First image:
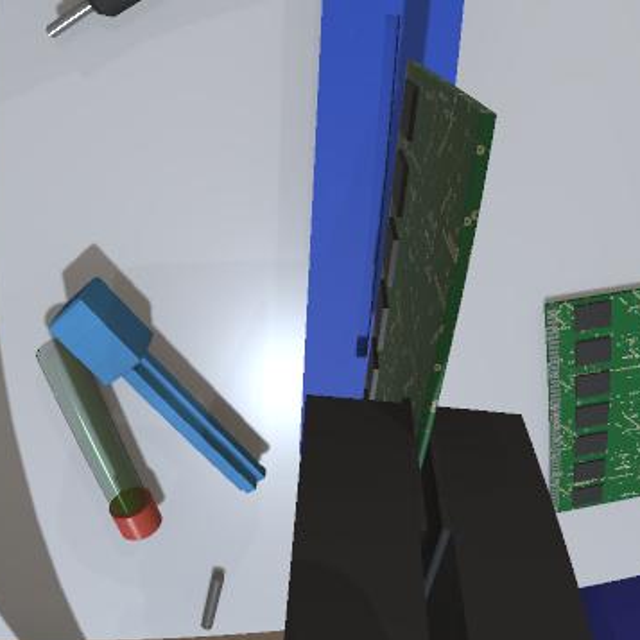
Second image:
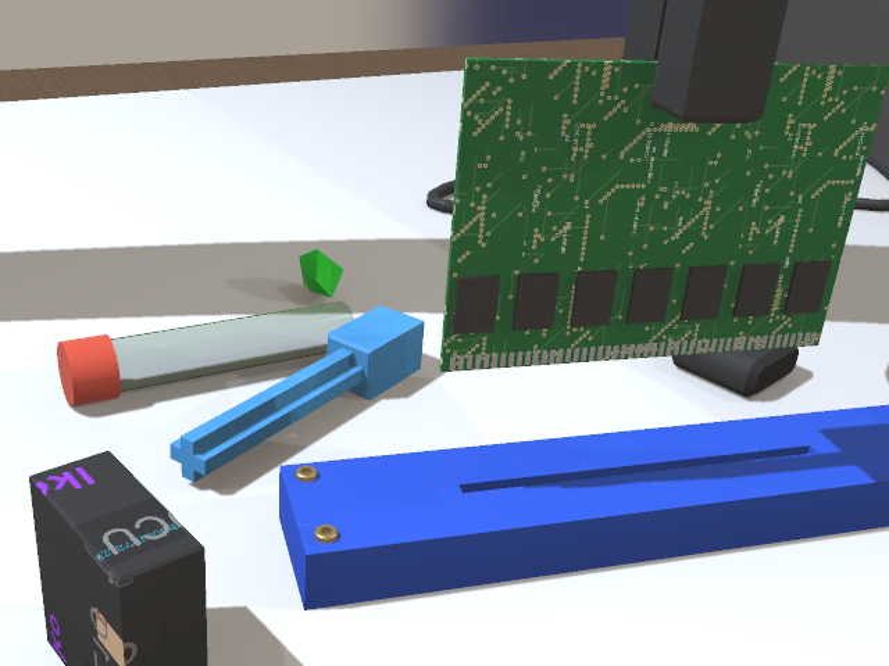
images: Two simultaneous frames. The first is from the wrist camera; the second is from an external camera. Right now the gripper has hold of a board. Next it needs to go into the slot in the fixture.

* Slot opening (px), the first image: [377, 199]
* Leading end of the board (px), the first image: [383, 277]
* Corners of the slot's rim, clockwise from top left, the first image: [385, 17], [400, 18], [367, 355], [355, 354]
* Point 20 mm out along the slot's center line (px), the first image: [382, 223]
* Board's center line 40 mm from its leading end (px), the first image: [395, 374]
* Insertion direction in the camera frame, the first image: [0.07, -0.62, 0.78]
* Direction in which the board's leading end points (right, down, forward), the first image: [0.07, -0.62, 0.78]
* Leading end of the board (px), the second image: [638, 357]
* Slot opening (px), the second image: [647, 467]
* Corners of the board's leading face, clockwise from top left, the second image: [450, 368], [805, 343], [809, 346], [452, 371]
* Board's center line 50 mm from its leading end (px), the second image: [675, 153]
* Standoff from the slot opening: 0.0329 m
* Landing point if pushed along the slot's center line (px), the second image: [617, 472]
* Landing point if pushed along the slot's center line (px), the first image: [375, 229]

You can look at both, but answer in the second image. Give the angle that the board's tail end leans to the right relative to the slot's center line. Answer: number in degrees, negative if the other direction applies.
-0.4

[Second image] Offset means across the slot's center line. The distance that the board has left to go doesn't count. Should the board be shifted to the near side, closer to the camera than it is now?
No

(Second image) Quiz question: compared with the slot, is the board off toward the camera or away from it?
Toward it

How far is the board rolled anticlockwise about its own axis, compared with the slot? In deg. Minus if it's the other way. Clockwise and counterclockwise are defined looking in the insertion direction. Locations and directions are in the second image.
-1.3

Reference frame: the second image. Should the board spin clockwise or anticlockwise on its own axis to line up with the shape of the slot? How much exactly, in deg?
Anticlockwise, 1.3 degrees

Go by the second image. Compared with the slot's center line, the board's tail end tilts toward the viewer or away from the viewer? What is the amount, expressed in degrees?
0.0 degrees

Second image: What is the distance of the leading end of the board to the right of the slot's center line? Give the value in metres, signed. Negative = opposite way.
-0.0071

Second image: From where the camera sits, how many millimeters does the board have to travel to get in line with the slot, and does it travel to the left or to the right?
7.1 mm, to the right

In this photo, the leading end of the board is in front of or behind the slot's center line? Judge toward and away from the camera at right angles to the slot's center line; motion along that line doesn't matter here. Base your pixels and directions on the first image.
Behind

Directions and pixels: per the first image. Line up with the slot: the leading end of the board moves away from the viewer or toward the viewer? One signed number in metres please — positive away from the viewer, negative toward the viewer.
-0.0085

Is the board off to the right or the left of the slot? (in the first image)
It's off to the left.

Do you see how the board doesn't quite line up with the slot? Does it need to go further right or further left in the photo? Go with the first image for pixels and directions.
It needs to go further right.

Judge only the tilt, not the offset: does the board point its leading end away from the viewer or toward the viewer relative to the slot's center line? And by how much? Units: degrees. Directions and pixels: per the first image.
Toward, 0.3 degrees
